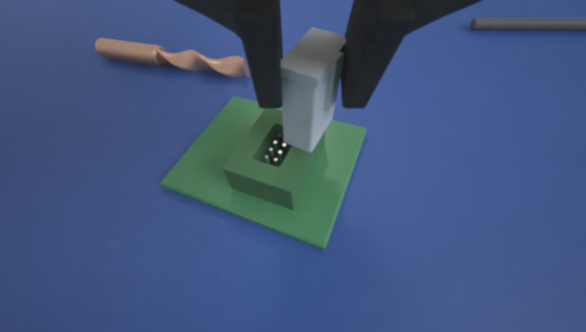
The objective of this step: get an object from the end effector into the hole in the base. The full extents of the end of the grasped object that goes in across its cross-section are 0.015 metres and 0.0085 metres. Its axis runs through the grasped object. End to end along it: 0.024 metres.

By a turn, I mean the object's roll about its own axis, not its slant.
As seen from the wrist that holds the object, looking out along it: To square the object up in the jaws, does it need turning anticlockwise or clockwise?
anticlockwise
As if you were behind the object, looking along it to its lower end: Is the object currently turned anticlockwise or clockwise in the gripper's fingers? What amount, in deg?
28° clockwise
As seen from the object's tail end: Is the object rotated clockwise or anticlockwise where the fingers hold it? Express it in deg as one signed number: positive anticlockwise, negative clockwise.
-28
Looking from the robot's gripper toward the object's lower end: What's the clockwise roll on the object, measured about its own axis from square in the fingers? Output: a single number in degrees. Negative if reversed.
28
